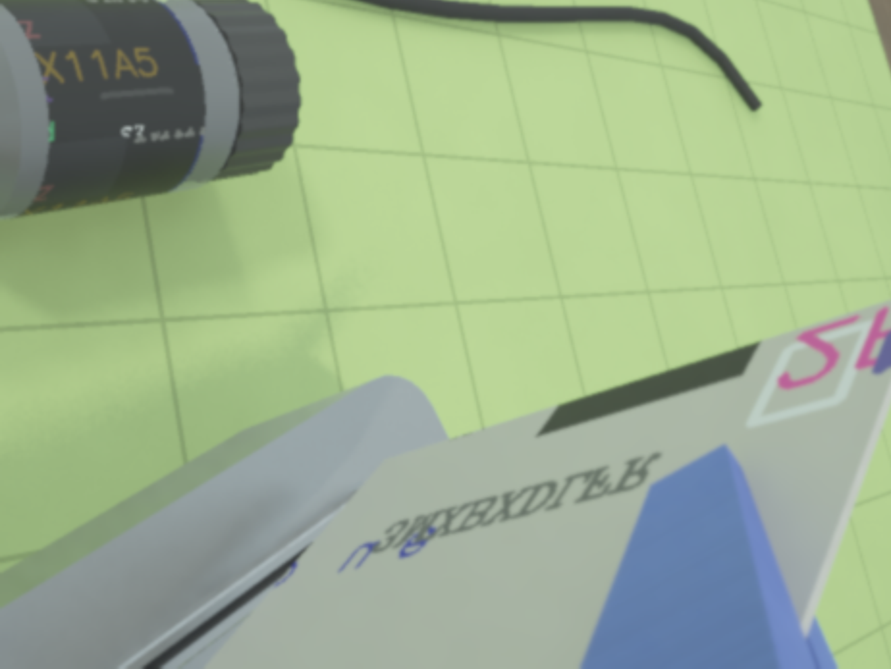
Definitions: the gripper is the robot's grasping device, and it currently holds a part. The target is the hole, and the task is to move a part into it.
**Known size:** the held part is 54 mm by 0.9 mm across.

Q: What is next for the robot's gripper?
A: Twist the part 12° clockwise, as seen from its tail end. Then guide it straight in.
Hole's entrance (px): [232, 607]
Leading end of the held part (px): [266, 599]
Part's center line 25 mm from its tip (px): [395, 570]
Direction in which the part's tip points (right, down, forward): [-0.75, 0.32, 0.57]
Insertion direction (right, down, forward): [-0.74, 0.33, 0.59]
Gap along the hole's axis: 8 mm
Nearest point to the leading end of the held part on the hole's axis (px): [266, 599]
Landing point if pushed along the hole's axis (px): [232, 607]
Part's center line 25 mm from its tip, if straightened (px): [392, 570]
